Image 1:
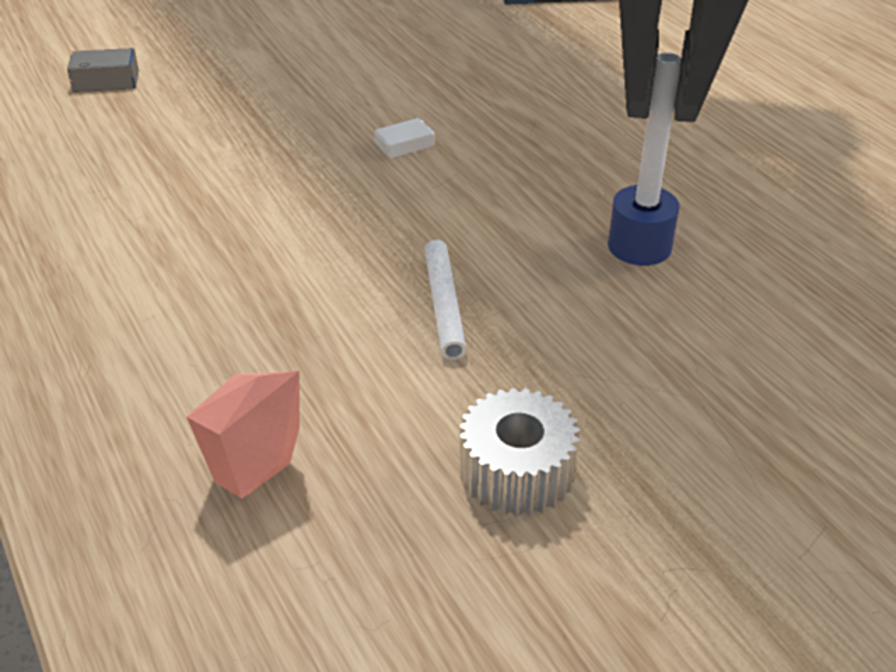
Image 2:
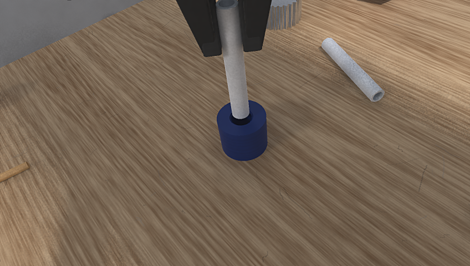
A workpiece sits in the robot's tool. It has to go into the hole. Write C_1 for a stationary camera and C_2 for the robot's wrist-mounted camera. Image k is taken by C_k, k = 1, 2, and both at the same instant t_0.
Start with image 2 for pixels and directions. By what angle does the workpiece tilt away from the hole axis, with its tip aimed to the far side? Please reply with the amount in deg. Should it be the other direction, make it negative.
0
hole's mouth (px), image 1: (646, 203)
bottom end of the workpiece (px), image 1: (647, 199)
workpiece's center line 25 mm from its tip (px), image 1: (656, 140)
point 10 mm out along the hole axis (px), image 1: (649, 180)
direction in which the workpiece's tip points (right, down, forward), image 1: [0.00, 0.75, 0.66]
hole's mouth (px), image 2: (241, 116)
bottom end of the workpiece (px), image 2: (240, 112)
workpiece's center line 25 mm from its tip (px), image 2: (235, 72)
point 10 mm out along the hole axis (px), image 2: (239, 101)
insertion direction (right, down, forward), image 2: [0.10, 0.66, 0.75]
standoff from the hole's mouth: 2 mm
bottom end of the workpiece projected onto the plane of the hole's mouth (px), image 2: (241, 115)
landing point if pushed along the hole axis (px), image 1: (646, 204)
